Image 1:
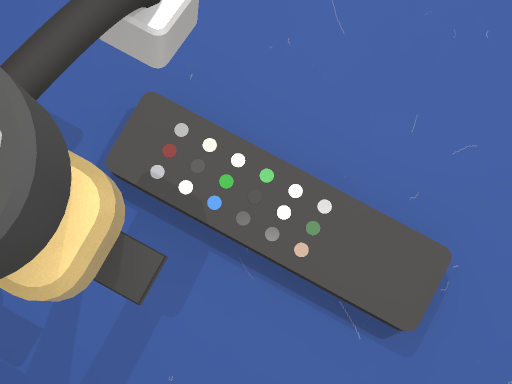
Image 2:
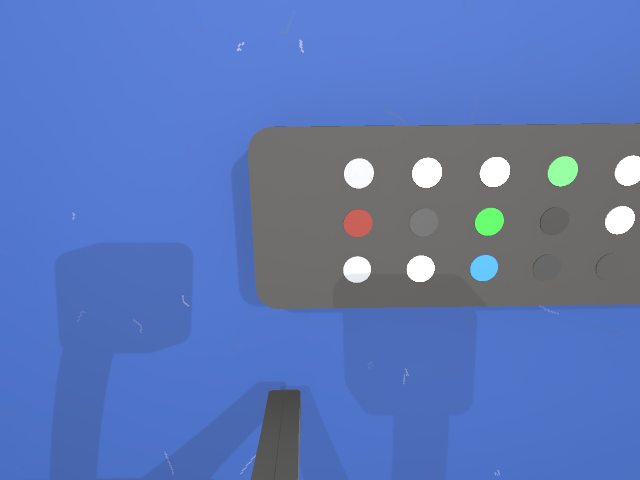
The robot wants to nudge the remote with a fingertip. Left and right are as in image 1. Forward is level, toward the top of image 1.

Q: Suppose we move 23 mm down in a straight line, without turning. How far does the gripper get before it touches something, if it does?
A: About 12 mm
